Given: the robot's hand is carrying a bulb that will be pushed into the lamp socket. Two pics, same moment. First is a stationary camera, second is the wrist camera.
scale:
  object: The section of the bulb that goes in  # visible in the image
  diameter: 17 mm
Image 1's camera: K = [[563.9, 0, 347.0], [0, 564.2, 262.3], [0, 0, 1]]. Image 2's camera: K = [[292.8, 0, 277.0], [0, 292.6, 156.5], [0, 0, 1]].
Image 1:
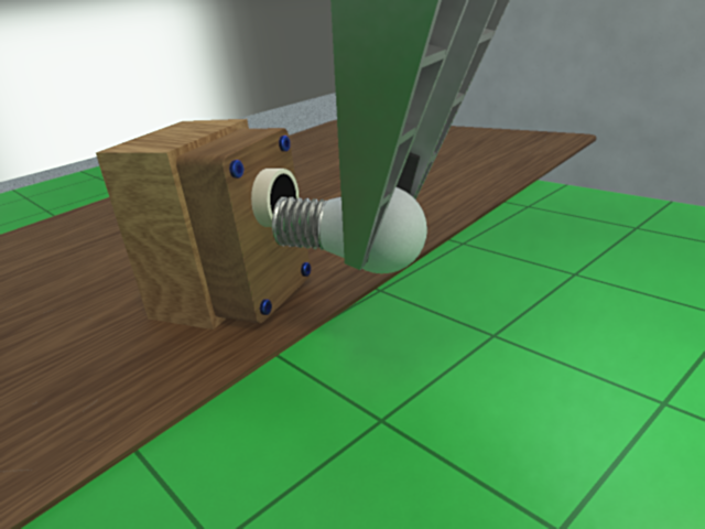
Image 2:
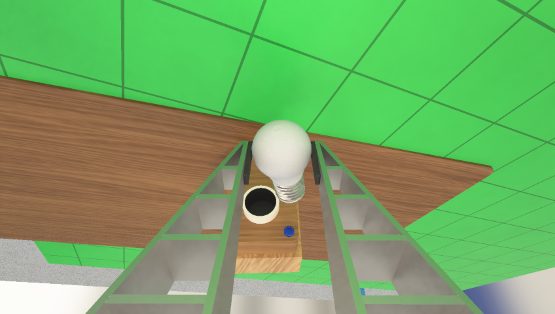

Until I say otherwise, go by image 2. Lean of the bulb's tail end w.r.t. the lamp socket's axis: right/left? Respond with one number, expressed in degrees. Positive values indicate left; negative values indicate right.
8

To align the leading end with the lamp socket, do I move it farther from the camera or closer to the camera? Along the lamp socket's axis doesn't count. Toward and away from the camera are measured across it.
closer

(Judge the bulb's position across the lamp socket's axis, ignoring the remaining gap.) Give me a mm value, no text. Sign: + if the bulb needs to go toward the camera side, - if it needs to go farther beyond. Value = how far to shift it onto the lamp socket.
1.4

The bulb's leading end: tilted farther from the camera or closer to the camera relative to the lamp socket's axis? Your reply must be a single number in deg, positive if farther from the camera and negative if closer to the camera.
-5

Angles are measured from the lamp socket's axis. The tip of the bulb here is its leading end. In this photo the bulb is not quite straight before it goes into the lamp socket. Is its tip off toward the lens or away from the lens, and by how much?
Toward the lens, 5°

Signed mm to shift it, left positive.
17.3 mm

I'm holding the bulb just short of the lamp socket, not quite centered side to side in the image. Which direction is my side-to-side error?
Rightward.
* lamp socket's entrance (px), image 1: [283, 198]
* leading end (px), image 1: [281, 221]
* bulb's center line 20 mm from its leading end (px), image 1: [337, 226]
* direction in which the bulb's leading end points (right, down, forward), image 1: [-0.96, -0.10, 0.27]
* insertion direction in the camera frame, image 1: [-0.90, -0.08, 0.43]
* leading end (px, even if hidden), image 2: [290, 191]
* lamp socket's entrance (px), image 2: [260, 201]
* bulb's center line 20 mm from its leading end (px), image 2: [285, 169]
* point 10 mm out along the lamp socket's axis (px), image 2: [259, 193]
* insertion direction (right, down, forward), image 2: [0.01, 0.59, 0.81]
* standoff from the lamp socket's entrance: 8.9 mm
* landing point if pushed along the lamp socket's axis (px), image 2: [289, 198]
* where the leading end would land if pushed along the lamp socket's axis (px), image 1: [259, 220]

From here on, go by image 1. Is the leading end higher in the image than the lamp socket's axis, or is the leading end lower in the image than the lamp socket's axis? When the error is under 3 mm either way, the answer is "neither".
lower

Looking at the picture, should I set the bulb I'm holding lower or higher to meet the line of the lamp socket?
higher
